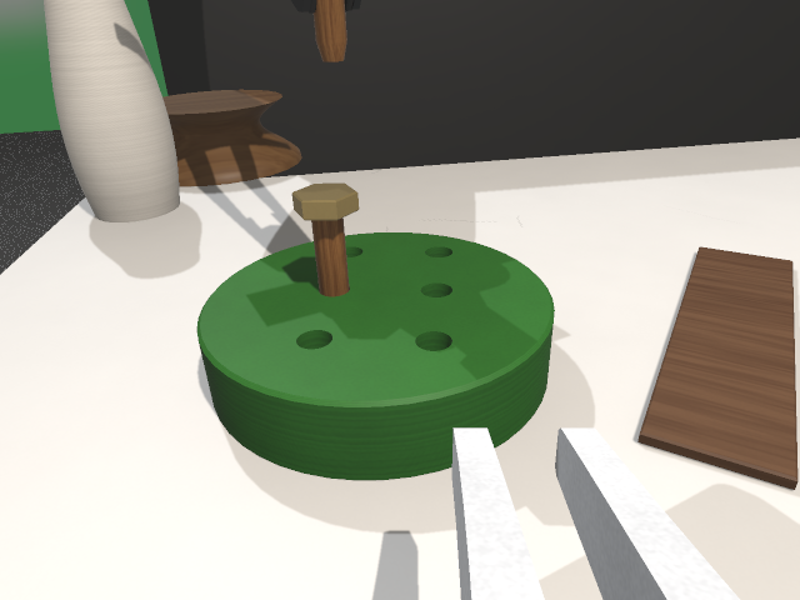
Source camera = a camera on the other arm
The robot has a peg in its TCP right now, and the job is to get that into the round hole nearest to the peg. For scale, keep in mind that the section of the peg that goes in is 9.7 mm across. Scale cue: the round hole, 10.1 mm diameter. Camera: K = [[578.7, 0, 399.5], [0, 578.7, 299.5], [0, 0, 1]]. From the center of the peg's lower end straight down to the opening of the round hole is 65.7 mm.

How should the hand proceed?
It's lined up and straight, so push it straight in.
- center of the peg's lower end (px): (333, 60)
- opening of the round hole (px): (349, 252)
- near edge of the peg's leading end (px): (333, 62)
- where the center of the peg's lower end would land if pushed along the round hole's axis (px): (349, 252)
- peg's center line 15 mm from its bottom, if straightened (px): (328, 7)
